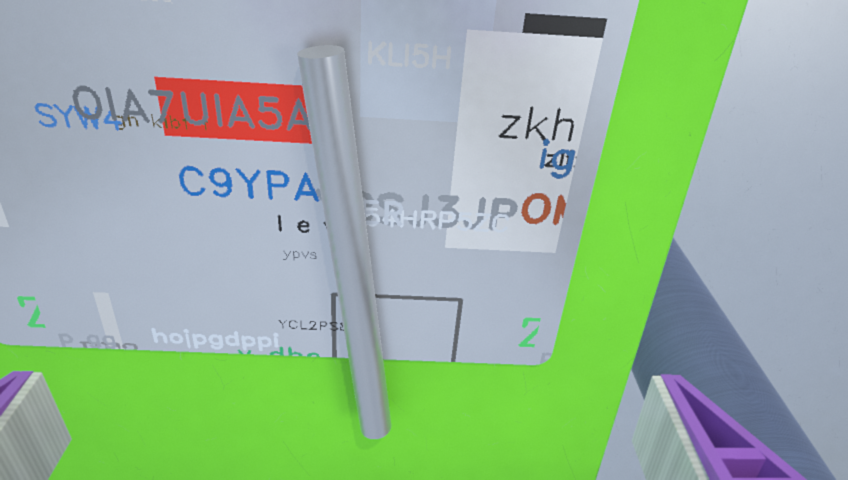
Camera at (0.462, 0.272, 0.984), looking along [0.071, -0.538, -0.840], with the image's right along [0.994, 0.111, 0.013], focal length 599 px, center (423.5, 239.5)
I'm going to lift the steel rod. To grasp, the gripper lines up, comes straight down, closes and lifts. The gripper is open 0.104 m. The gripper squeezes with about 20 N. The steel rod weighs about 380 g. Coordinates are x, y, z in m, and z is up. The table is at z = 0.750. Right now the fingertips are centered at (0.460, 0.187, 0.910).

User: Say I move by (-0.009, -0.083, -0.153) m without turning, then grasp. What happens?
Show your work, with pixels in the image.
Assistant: Open fingertips: (242, 271) and (465, 273)
Their height above the table: 0.006 m
Way in: clear.
The fingers overlap it by 0.011 m from their tips.
Width at the pads: 0.018 m
Once gripped, the pads press on it head-on.
Weight: about 380 g
Center of mass: (353, 276), 0.001 m horizontally from the middle of where it's gripped
The pads can hold that.
Answer: It's held firmly, and lifts cleanly.

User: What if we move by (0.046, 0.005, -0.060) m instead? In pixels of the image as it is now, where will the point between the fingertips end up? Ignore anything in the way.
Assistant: (548, 228)
